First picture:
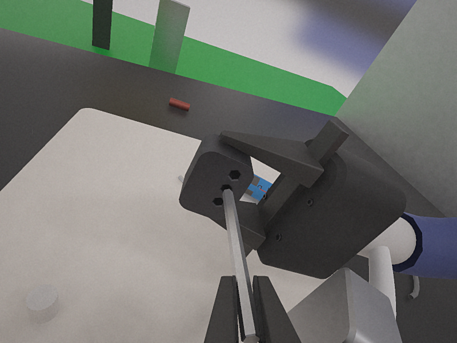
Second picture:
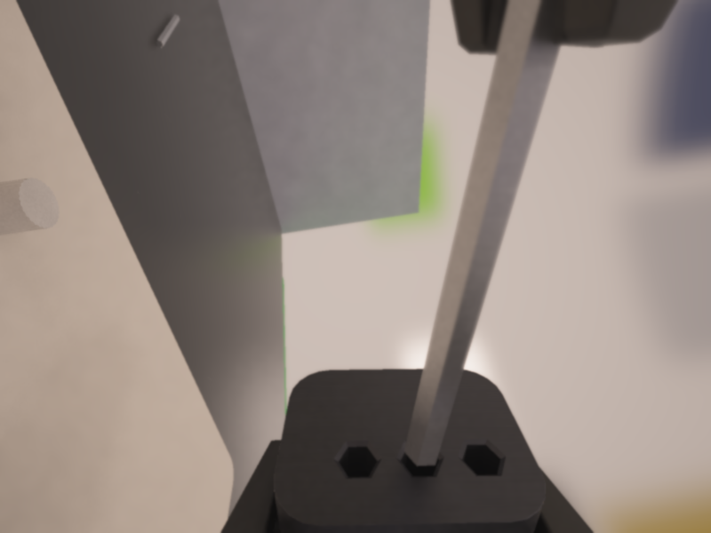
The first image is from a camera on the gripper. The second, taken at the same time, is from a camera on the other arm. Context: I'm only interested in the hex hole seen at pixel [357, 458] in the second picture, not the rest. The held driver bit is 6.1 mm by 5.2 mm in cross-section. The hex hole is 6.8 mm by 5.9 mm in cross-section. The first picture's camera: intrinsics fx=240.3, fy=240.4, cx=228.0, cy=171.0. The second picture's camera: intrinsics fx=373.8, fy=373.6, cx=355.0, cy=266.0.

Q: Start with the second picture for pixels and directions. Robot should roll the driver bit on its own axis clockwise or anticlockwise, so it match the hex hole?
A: clockwise
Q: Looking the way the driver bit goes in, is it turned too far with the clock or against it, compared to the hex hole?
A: Against it
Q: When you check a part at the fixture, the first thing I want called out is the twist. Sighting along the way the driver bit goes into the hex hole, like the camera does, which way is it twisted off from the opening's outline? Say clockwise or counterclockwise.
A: counterclockwise
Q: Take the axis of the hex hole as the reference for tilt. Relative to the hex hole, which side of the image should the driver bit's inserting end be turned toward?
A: Right
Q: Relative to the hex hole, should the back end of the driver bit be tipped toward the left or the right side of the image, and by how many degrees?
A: Toward the left side, 6 degrees
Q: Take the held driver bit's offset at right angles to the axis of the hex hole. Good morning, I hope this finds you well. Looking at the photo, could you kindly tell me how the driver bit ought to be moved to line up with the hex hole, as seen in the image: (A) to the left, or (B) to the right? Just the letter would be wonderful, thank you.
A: A
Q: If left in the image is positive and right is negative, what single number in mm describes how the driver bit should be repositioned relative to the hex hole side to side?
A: +10.6 mm
